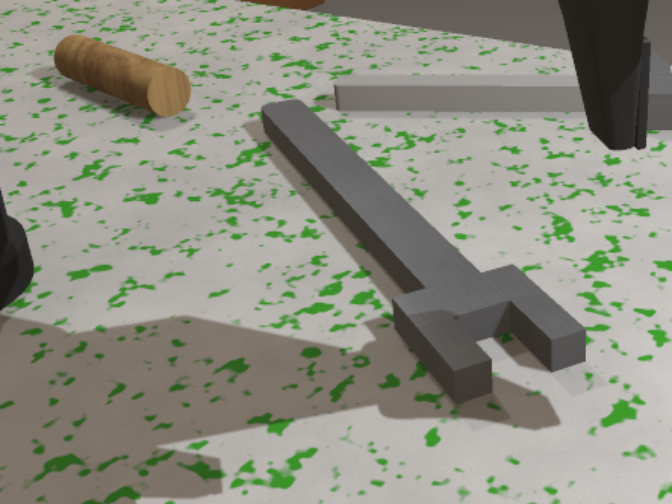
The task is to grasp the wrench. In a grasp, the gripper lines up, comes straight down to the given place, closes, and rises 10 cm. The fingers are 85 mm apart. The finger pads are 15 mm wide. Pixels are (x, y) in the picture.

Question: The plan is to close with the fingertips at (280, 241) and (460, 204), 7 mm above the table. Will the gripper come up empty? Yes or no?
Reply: No
